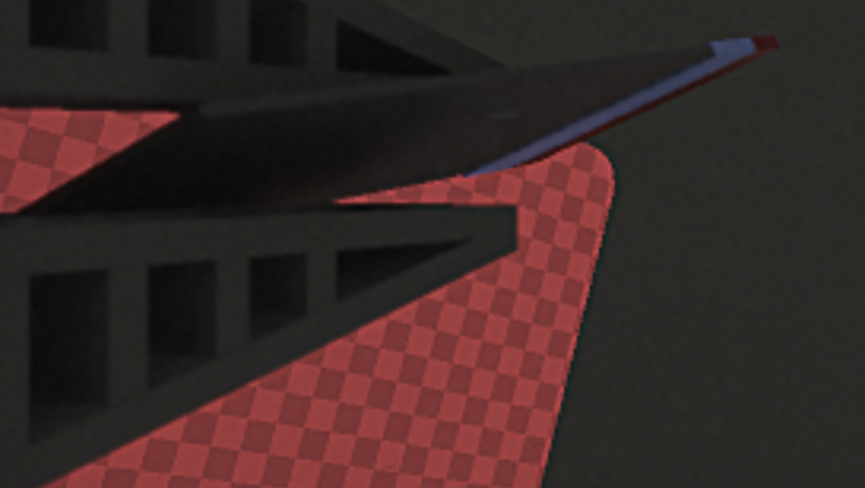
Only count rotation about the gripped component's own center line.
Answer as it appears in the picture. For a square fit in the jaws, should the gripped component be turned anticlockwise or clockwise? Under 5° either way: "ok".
clockwise
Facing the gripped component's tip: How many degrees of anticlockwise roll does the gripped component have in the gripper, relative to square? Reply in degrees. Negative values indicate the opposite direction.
-20
